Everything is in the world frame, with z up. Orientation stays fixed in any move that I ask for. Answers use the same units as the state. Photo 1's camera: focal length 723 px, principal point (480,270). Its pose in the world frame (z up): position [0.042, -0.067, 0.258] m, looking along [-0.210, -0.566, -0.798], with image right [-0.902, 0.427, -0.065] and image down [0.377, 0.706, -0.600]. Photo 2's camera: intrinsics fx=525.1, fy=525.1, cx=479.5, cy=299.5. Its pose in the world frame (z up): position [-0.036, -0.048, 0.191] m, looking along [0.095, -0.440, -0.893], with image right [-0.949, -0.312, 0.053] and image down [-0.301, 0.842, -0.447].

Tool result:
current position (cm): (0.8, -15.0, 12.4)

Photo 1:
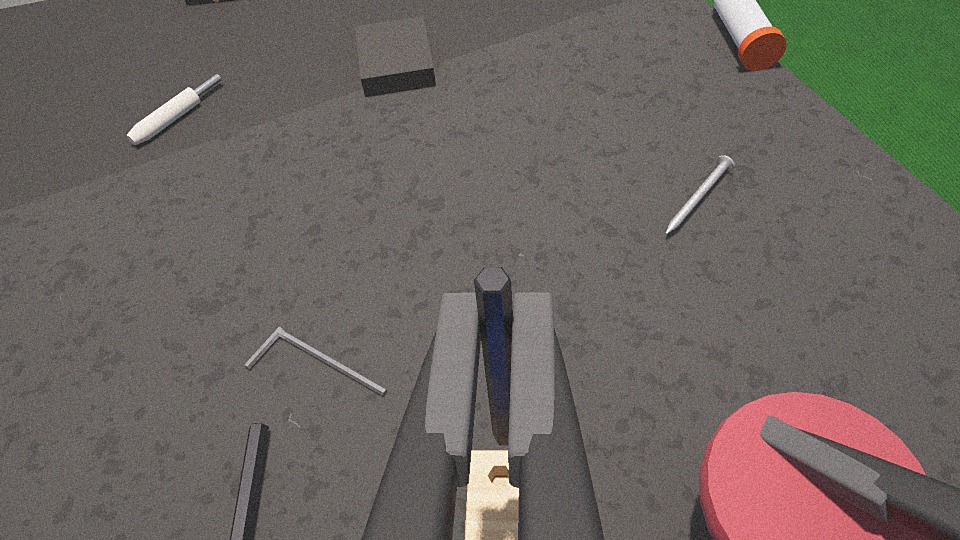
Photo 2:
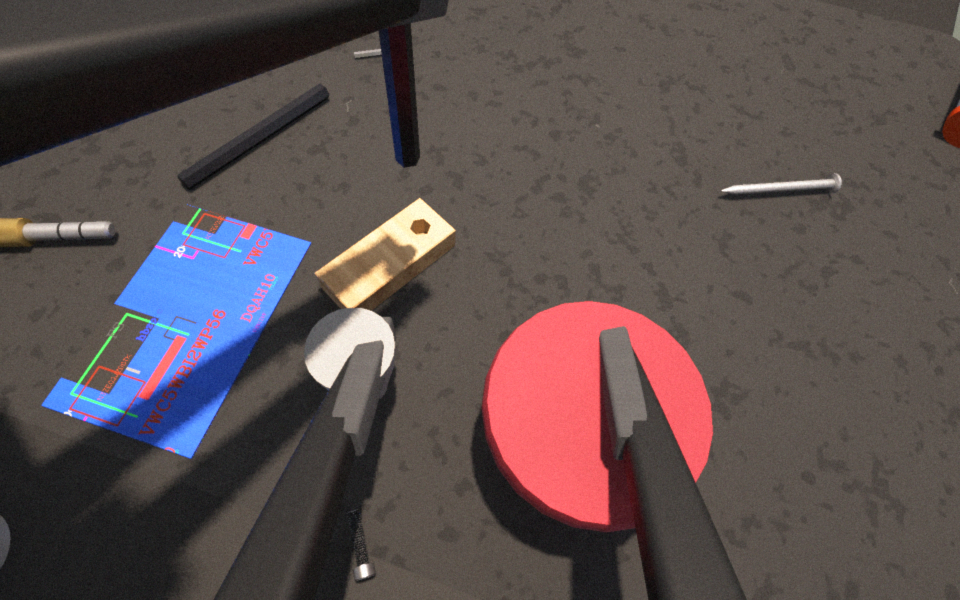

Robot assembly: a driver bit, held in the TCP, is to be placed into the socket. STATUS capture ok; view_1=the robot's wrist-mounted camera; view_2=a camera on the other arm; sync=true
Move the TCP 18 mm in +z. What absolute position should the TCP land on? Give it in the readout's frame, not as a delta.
(0.8, -15.0, 14.2)
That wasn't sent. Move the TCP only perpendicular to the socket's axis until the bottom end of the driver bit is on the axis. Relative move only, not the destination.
(0.1, -0.6, 0.0)
